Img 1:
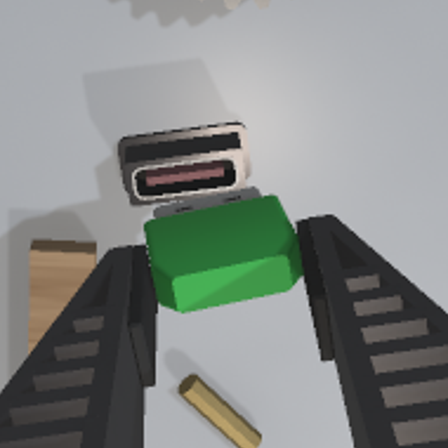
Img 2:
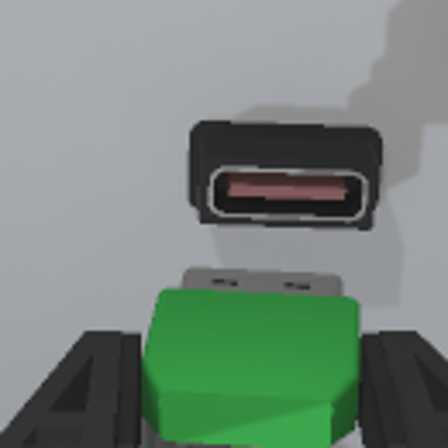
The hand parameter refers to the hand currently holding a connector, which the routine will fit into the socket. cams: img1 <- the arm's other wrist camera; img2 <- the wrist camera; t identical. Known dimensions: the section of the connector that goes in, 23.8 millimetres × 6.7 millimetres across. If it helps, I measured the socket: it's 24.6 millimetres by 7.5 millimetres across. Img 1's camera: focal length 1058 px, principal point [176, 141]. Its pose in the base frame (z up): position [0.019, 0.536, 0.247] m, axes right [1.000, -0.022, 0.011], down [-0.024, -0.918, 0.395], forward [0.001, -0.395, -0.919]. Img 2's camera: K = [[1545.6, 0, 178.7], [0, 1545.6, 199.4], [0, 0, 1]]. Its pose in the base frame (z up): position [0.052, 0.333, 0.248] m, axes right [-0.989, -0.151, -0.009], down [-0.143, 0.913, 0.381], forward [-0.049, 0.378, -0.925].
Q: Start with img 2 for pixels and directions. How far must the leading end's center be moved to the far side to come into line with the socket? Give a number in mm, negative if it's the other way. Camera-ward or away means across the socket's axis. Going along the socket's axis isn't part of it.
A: -4
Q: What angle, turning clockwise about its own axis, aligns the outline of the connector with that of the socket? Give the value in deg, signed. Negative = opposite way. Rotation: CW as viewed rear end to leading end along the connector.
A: +2
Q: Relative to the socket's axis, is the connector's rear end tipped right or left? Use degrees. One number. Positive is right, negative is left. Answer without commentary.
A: -6
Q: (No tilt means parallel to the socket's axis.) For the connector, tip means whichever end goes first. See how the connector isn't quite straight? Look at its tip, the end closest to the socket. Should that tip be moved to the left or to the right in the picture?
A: Left
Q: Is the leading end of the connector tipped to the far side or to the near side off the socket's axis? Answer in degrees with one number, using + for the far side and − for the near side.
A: -2
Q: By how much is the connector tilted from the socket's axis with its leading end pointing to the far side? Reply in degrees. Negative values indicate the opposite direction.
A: -2
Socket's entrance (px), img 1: [185, 178]
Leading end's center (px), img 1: [207, 209]
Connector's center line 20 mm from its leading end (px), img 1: [220, 248]
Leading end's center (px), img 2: [262, 289]
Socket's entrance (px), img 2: [287, 194]
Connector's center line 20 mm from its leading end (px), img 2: [253, 358]
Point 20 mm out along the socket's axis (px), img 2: [295, 243]
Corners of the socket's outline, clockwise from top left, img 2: [214, 170], [364, 175], [360, 217], [212, 212]
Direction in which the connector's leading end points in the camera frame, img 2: [0.11, -0.42, 0.90]
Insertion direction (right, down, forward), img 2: [0.01, -0.38, 0.92]
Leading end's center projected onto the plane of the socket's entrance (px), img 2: [255, 218]
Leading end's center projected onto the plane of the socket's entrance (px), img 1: [203, 158]
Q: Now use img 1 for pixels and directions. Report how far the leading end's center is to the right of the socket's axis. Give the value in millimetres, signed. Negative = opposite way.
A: +5
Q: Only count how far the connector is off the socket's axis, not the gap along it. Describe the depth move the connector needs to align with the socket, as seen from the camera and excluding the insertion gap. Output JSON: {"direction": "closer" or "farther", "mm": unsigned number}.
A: {"direction": "farther", "mm": 5}
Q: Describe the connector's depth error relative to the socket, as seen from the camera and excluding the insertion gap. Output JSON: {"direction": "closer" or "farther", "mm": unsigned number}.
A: {"direction": "closer", "mm": 5}
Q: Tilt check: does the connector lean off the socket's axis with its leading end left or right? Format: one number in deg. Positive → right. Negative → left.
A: -6
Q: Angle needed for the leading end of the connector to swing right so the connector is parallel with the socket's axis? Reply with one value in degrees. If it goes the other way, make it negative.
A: +6
